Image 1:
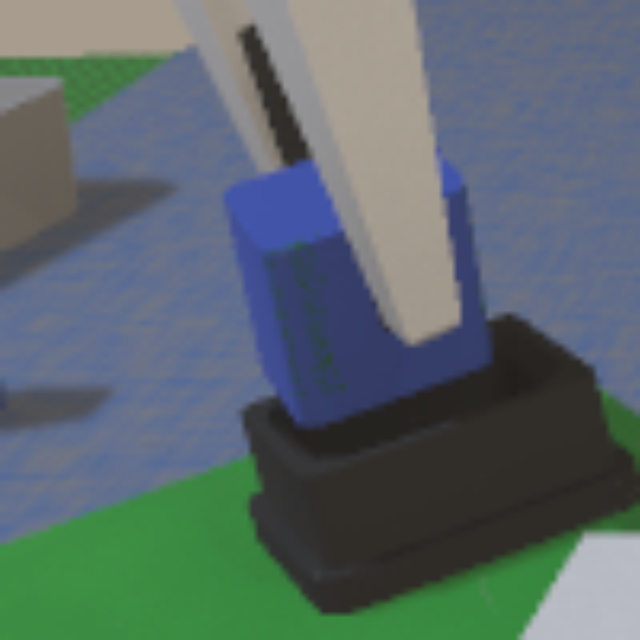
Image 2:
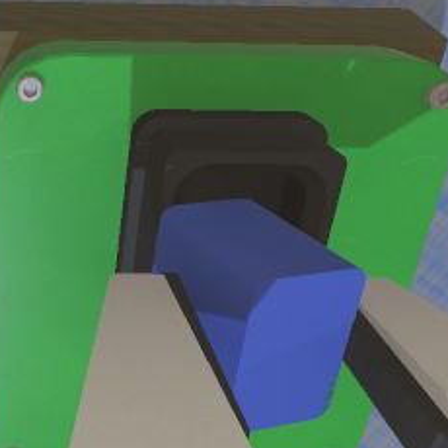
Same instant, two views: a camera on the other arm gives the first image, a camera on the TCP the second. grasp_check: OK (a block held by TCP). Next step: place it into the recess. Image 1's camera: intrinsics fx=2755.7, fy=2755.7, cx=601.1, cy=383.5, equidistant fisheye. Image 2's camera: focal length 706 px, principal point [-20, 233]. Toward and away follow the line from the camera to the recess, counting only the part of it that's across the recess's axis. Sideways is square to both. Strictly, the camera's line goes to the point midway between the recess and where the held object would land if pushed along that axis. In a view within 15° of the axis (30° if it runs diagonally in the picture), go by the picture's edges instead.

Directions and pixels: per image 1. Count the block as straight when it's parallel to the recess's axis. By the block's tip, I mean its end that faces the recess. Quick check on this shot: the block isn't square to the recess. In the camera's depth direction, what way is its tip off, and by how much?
Away from the camera, 14.9°
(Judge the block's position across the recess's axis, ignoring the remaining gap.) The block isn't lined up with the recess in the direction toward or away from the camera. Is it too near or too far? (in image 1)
Too far
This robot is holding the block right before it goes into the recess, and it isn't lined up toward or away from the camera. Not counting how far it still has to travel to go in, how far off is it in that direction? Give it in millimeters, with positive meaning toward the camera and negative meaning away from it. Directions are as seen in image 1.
-6.1 mm
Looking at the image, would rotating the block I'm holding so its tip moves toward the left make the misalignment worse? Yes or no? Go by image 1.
Yes
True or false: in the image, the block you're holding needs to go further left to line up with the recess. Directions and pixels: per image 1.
False
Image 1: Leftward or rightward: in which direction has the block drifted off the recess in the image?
Leftward
